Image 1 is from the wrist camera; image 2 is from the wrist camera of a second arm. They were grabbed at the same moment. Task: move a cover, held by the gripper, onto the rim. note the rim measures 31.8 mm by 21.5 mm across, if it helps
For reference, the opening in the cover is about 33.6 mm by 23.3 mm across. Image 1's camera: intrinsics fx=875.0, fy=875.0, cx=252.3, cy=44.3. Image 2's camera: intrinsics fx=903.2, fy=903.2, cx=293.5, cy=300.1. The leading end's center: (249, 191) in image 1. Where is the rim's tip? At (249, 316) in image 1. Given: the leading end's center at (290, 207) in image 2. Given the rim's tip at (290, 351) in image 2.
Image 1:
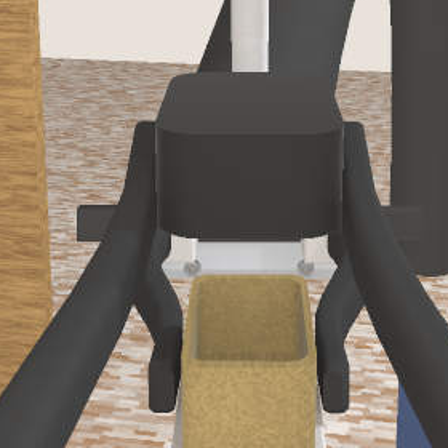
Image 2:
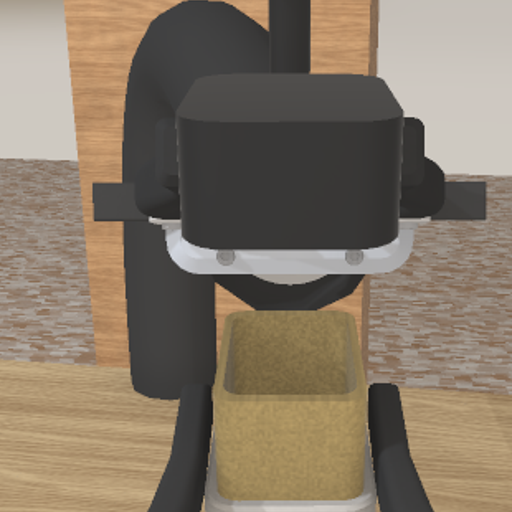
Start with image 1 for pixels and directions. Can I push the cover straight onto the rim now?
Yes. It's lined up and straight, so push it straight on.
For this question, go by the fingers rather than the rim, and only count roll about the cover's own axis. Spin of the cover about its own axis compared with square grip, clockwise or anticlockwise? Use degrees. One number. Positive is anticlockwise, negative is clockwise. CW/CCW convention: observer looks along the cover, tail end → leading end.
0.0
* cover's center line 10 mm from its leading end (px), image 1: (249, 134)
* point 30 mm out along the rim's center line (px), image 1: (249, 150)
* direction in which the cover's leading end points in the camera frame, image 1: [0.00, 0.98, 0.20]
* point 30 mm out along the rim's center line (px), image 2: (289, 157)
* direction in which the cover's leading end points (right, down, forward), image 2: [0.00, 0.93, 0.38]
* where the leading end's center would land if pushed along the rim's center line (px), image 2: (290, 350)
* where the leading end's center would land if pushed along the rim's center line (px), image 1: (248, 316)
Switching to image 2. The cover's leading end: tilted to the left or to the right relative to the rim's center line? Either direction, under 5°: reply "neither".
neither
